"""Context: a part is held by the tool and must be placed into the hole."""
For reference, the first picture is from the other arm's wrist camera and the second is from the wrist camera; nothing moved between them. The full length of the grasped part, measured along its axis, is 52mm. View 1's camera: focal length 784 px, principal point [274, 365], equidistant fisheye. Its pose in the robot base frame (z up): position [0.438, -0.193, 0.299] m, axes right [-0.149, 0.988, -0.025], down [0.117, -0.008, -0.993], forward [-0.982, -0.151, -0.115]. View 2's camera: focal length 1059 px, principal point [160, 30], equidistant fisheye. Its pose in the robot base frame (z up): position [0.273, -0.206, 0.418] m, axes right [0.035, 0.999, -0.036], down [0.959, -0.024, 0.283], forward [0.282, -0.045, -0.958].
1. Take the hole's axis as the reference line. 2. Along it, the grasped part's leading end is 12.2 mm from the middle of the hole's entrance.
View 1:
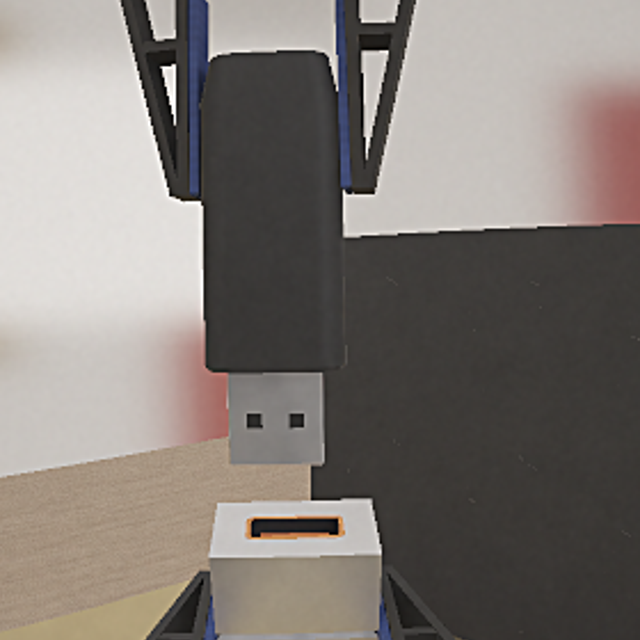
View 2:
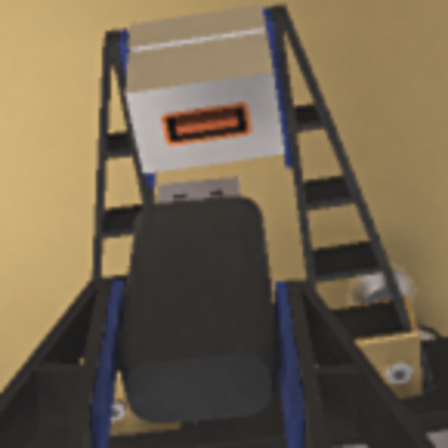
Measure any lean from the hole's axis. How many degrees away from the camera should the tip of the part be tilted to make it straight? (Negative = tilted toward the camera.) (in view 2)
-14°
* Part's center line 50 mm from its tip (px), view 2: [198, 378]
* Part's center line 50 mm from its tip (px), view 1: [269, 75]
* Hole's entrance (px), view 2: [206, 124]
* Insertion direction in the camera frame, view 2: [0.00, -0.47, 0.88]
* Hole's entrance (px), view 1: [294, 527]
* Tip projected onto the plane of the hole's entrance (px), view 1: [280, 542]

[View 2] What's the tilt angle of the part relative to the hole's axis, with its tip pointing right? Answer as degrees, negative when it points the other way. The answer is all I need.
1
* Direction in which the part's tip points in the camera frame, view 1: [0.02, 1.00, 0.08]

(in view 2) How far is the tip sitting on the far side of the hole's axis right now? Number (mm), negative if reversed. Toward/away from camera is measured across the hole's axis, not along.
4

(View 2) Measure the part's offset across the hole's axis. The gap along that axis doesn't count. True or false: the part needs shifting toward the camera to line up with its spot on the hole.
True
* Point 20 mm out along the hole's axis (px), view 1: [291, 394]
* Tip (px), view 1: [277, 461]
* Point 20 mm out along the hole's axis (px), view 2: [211, 202]
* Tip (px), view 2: [199, 193]

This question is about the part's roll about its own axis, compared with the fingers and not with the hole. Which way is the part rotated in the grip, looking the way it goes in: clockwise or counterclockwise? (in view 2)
counterclockwise

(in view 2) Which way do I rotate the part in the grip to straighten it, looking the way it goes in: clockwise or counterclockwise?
clockwise
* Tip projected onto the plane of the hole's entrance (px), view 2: [197, 147]

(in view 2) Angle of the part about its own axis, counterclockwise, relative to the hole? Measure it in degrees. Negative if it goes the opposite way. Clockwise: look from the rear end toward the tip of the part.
-3

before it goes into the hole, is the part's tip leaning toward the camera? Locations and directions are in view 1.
yes

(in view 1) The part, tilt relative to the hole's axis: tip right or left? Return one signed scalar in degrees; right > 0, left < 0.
-1
